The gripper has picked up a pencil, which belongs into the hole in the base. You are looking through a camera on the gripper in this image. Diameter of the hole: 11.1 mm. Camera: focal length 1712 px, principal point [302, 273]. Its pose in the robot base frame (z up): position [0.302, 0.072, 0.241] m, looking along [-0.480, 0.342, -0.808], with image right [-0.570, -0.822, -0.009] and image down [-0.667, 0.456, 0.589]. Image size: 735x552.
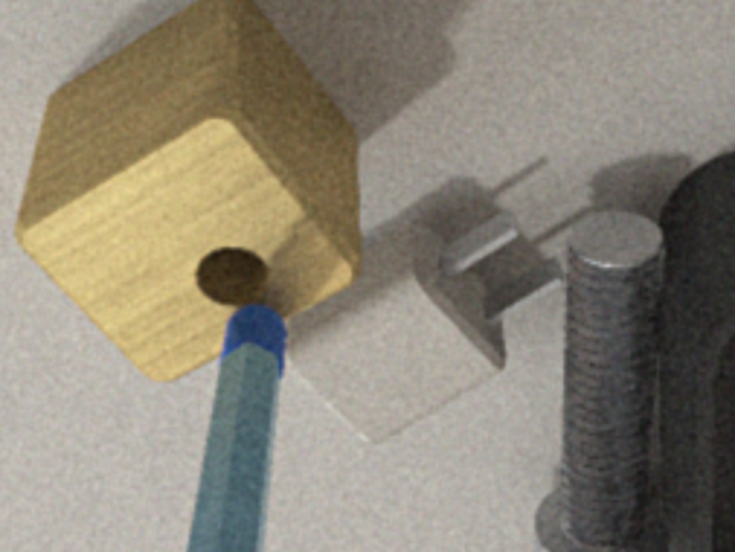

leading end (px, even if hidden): [256, 330]
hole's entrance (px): [232, 276]
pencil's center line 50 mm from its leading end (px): [233, 494]
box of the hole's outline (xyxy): [195, 246, 270, 306]
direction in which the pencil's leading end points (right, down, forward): [0.03, -0.37, 0.93]
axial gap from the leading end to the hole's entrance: 1 mm
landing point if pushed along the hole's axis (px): [256, 326]
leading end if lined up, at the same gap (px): [232, 281]
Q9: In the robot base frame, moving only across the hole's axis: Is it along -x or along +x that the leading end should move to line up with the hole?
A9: +x
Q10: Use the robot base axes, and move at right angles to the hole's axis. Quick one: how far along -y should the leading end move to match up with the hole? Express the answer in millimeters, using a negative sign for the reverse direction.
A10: 2
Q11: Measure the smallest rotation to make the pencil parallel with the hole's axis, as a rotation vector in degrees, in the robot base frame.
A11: [-7, -12, 0]
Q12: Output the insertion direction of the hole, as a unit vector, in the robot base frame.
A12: [0.00, 0.00, -1.00]
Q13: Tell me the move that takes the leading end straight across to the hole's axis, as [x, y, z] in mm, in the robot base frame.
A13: [9.5, -2.5, 0.0]
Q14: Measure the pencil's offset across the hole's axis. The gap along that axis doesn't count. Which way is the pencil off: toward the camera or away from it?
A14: Away from the camera, 9 mm.
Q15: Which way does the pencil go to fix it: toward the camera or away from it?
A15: Toward the camera, 9 mm.
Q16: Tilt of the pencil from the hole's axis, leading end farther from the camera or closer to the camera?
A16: farther
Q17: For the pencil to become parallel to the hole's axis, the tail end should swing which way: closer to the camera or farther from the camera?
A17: farther
